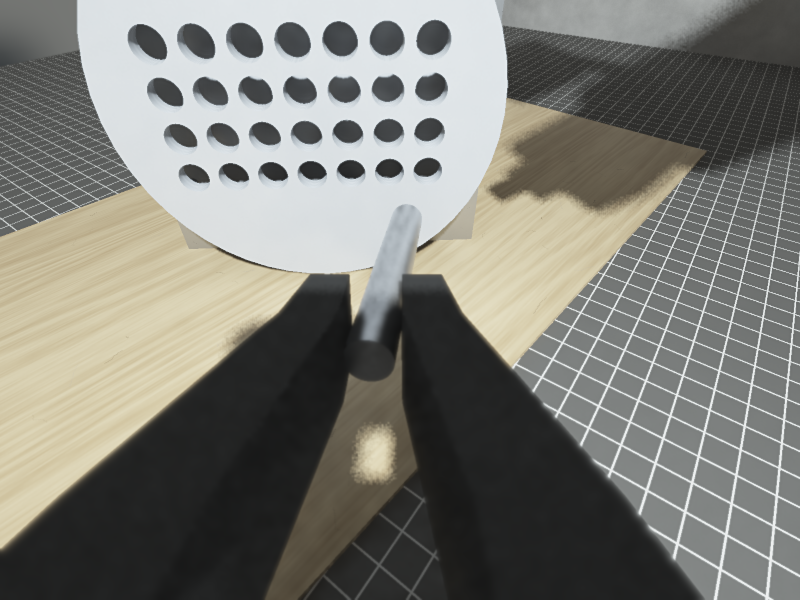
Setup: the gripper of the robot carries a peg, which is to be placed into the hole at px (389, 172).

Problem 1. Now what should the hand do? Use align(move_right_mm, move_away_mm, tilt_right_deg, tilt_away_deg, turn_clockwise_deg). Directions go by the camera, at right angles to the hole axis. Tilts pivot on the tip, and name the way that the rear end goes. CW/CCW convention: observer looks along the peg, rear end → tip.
align(-4.7, -6.5, 9, 12, 0)

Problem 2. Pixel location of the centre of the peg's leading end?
[406, 218]

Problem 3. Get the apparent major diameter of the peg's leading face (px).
31 px

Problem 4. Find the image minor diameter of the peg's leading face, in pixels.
29 px

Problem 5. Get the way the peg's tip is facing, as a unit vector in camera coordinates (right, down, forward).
[0.12, -0.53, 0.84]

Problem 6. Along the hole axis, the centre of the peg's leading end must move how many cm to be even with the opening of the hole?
2.56 cm

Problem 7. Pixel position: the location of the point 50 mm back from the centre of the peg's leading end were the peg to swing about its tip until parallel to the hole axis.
[419, 312]

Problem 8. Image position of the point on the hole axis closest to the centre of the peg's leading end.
[392, 205]

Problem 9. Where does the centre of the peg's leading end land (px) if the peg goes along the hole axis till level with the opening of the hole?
[402, 185]

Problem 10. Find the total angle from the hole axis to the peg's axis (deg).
15°
